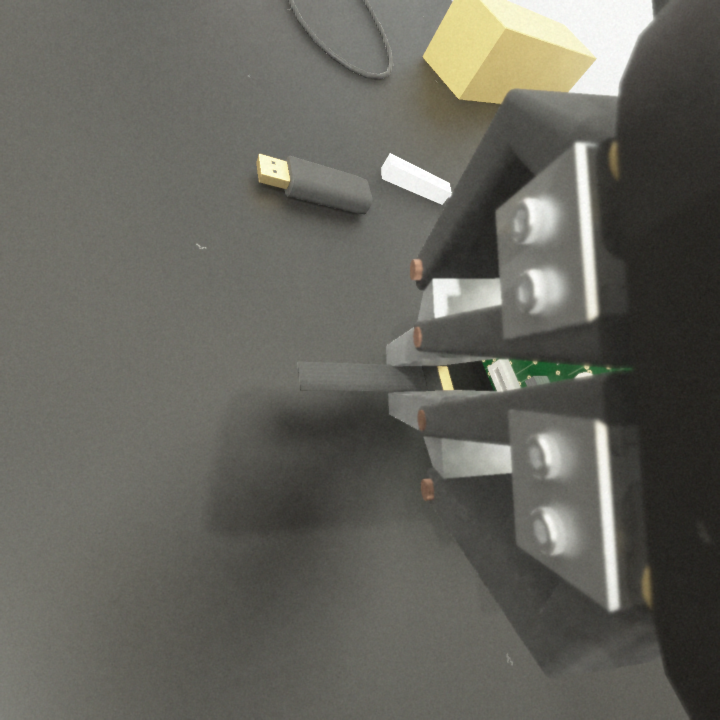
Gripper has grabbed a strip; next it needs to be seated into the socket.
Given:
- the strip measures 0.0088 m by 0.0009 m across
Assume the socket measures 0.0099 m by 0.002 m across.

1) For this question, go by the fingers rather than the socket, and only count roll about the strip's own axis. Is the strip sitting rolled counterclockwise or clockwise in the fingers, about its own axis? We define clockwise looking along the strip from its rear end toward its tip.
Counterclockwise

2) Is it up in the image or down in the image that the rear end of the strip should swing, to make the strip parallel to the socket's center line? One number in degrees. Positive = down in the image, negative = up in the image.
+2

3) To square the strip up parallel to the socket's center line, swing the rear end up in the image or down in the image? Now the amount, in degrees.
Down, 2°

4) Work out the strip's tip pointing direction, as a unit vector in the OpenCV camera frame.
[0.90, 0.04, 0.43]

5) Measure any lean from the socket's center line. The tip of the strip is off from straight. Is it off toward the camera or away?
toward

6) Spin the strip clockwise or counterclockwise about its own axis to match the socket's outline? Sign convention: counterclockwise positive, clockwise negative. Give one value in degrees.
+2

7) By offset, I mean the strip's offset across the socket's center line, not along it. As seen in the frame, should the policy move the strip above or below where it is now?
Below

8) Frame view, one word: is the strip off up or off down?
up

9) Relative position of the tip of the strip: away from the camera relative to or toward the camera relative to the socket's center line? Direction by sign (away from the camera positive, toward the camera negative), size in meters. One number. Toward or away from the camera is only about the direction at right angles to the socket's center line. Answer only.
-0.002

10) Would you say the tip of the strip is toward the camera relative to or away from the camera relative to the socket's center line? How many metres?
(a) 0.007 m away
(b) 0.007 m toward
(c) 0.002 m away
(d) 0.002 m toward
d

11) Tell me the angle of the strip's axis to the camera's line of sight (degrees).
52°

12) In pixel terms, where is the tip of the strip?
(449, 378)

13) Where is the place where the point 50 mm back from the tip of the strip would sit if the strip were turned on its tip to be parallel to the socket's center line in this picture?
(310, 382)

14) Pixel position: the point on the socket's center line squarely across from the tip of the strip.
(445, 382)

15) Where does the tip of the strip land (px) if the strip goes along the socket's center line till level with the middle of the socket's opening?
(505, 377)

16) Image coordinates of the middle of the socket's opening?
(500, 380)
